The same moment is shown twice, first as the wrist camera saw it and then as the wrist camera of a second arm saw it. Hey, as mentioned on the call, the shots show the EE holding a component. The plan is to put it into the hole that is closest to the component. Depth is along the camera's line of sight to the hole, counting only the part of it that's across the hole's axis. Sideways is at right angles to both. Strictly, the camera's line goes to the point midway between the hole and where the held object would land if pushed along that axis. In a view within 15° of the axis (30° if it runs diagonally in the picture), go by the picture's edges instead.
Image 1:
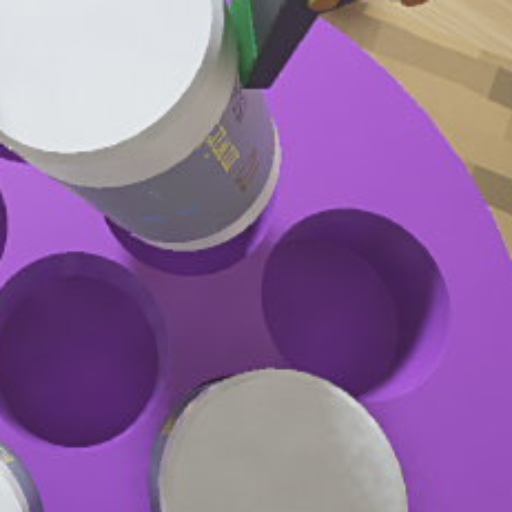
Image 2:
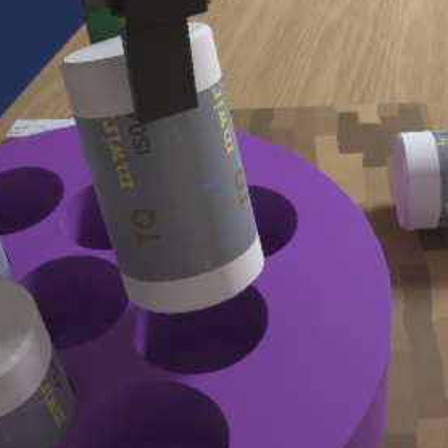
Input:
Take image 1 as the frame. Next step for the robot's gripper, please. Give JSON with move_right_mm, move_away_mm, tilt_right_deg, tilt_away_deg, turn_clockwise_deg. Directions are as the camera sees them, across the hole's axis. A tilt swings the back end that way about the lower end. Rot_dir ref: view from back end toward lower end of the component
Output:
{"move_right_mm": 3.1, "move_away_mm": -1.7, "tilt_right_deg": 17, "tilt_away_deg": 8, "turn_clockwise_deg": 0}
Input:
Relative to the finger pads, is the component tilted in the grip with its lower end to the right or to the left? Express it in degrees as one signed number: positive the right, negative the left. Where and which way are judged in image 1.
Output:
18
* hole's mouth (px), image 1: [186, 185]
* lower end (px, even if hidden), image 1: [186, 158]
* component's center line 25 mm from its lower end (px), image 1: [168, 134]
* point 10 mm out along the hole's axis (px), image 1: [189, 177]
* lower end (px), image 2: [195, 278]
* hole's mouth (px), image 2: [198, 319]
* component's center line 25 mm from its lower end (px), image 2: [181, 224]
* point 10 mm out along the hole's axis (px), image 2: [195, 304]
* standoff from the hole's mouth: 0.022 m
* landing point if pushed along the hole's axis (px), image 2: [203, 314]
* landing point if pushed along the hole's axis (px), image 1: [179, 177]
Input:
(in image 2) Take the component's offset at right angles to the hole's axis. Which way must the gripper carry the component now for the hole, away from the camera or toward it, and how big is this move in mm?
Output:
Toward the camera, 3 mm.
